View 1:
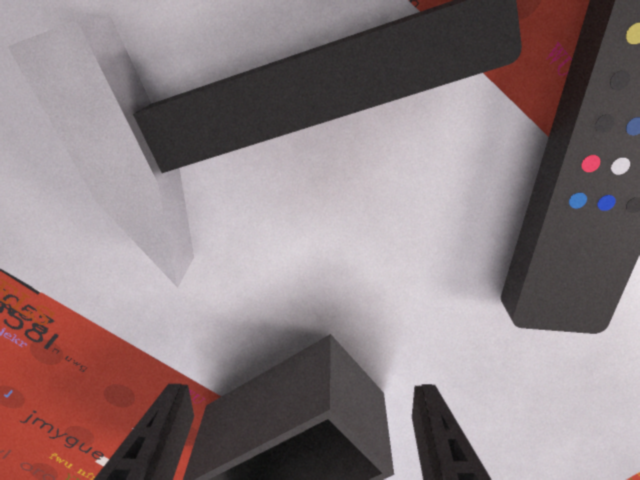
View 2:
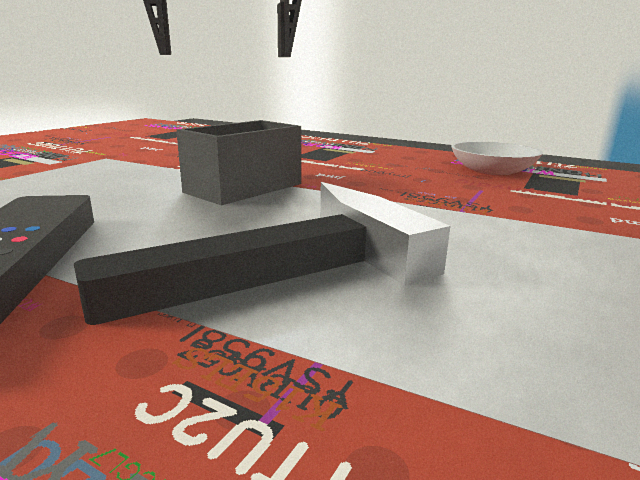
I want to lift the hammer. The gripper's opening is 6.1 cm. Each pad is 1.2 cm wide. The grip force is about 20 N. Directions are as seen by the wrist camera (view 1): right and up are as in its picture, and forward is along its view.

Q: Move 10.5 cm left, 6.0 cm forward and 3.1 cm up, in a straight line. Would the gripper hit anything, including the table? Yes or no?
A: No
